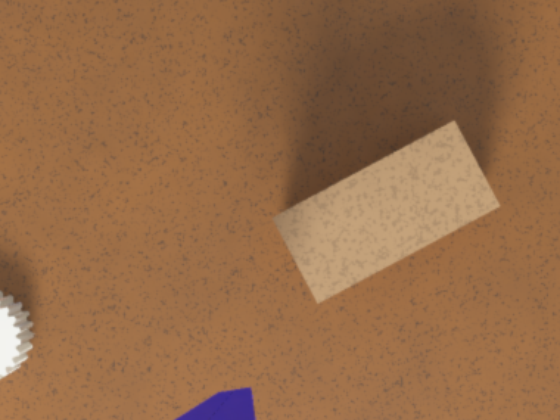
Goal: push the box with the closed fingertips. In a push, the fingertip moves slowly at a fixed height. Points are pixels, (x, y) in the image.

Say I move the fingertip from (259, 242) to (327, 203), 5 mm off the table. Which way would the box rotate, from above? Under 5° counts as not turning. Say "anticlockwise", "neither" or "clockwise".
clockwise
